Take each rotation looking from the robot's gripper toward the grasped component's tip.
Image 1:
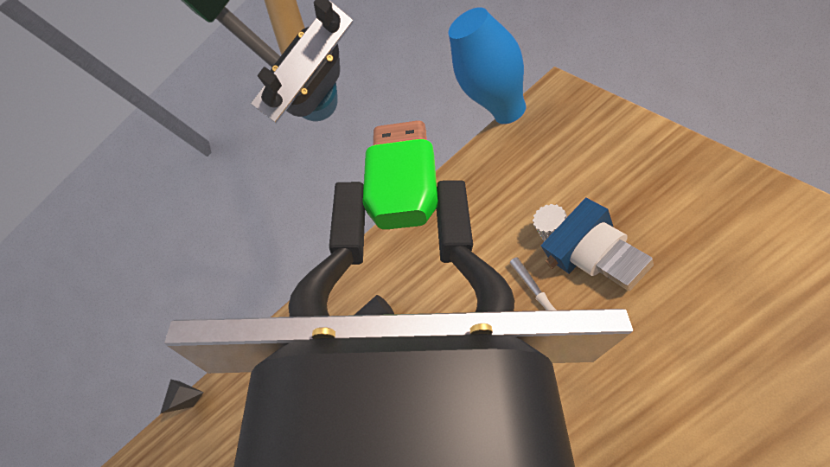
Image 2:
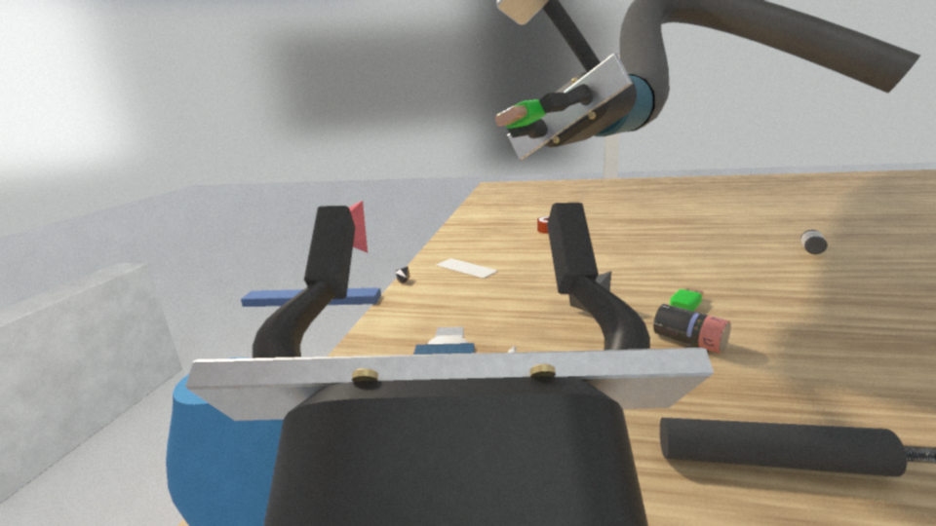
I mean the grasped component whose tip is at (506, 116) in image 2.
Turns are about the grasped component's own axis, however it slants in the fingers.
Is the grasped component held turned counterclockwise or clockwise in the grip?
counterclockwise
